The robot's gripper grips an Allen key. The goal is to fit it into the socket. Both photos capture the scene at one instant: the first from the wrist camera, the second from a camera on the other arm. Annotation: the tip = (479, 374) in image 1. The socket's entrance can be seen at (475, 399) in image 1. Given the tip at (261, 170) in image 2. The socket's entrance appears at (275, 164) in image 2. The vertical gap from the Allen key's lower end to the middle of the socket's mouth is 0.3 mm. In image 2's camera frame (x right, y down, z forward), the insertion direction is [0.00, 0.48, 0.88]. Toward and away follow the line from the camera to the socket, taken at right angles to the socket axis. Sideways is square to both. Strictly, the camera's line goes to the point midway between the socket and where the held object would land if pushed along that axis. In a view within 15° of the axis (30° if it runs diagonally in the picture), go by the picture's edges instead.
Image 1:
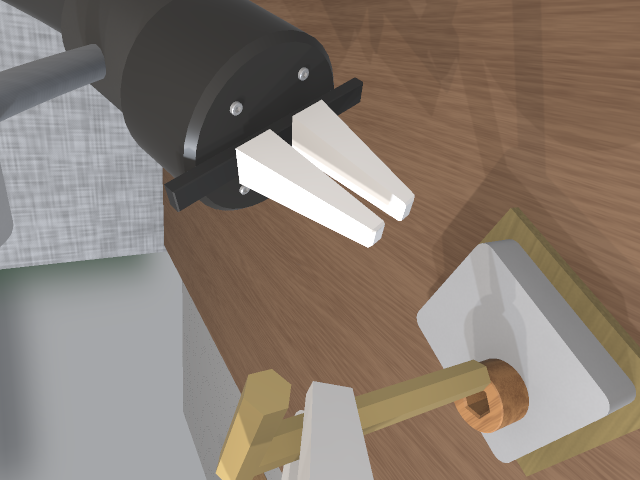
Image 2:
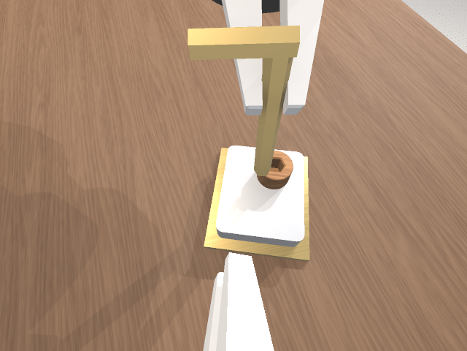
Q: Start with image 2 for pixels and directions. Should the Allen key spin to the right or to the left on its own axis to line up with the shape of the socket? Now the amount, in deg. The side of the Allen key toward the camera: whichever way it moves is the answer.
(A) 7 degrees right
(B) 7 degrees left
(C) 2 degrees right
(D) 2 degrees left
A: B

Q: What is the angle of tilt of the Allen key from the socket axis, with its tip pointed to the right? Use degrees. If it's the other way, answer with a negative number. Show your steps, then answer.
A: Tip at (261, 170)
50 mm back along its center line: (270, 110)
If it were straight, that would be at (274, 110)
The difference has a component of 3.9 px to the left
At about 2.43 px/mm, that's 3.9 / 2.43 = 1.6 mm
Its tail end leans asin(1.6 / 50) = 2° that way, so its tip points to the right
=> 2

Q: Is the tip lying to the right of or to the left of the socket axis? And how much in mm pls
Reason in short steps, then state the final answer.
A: Tip at (261, 170), socket at (275, 164)
Gap along the axis ≈ 0.3 mm
Pushed straight in, it lands at (261, 170)
Its miss has a component of 12.1 px to the left
Scale that way ≈ 1.7 px/mm
Offset = 12.1 / 1.7 = 7.1 mm
=> left, 7.1 mm

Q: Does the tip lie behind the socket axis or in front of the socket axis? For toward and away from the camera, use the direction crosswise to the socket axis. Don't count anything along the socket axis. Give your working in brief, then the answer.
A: Image 2: tip at (261, 170), socket at (275, 164)
Image 1: tip at (479, 374), socket at (475, 399)
Let g be the gap along the axis, d the offset away from image 2's camera, and s the offset to the right in image 2
s ≈ -7.1 mm
In image 2 it looks -5.5 mm out along the axis: 0.54 g + 0.84 d + 0.04 s = -5.5
In image 1 it looks -4.7 mm out along the axis: 0.74 g + 0.01 d + 0.68 s = -4.7
Solving: g = 0.3 mm, d = -6.4 mm
=> in front
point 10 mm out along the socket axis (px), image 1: (452, 408)
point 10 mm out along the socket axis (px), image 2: (278, 155)
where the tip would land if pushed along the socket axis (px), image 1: (480, 374)

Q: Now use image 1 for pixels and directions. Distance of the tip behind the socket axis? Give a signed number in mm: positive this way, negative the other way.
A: -7.1

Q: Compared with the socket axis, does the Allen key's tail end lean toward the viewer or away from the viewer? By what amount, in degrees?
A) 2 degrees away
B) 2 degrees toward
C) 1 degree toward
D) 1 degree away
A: B

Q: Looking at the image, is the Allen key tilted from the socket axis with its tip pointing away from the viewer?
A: yes

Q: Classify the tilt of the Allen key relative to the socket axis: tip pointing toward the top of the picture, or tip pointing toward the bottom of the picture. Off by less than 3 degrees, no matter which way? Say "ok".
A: ok

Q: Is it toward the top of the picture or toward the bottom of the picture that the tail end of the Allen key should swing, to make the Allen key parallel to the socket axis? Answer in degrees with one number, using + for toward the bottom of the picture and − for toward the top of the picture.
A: 0
